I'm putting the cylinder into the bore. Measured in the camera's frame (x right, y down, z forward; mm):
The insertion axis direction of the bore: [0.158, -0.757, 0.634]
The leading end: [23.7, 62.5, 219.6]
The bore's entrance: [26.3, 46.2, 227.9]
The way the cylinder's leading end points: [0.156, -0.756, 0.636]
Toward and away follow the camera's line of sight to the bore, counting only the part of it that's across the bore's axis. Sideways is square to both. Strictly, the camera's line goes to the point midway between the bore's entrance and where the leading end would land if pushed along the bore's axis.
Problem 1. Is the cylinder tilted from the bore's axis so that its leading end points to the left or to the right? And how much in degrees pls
0.2° left
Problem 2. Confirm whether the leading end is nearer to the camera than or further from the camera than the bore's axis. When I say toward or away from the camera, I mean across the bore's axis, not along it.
further
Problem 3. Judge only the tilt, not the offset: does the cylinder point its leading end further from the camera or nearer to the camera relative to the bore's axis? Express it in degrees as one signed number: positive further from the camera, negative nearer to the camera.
0.1
